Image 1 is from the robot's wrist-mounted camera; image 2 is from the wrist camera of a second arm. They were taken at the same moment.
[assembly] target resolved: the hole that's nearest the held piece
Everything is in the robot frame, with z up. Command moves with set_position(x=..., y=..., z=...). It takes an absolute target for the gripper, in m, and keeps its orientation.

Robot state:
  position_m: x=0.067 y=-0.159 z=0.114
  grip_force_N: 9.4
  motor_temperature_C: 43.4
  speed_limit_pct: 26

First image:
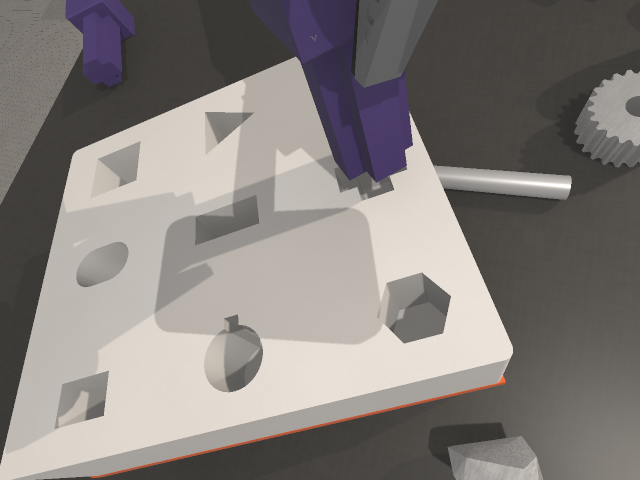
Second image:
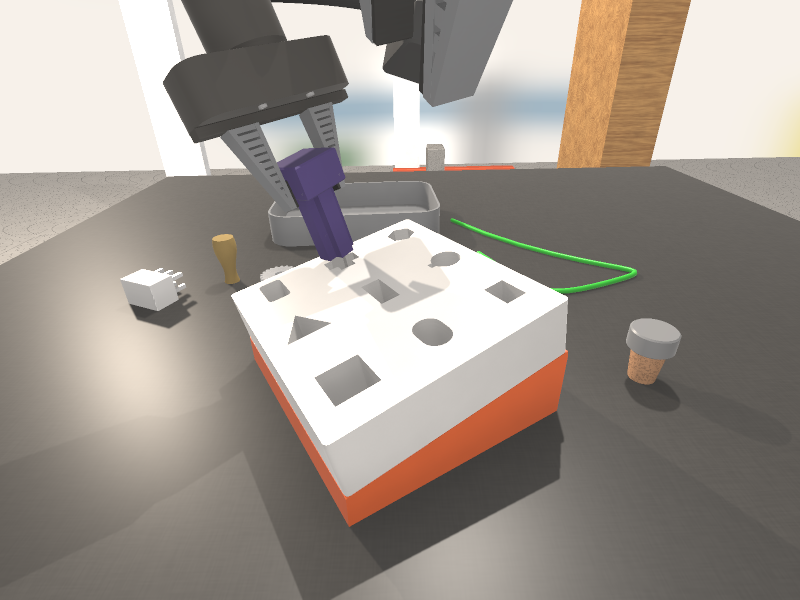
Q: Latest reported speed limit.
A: 26%
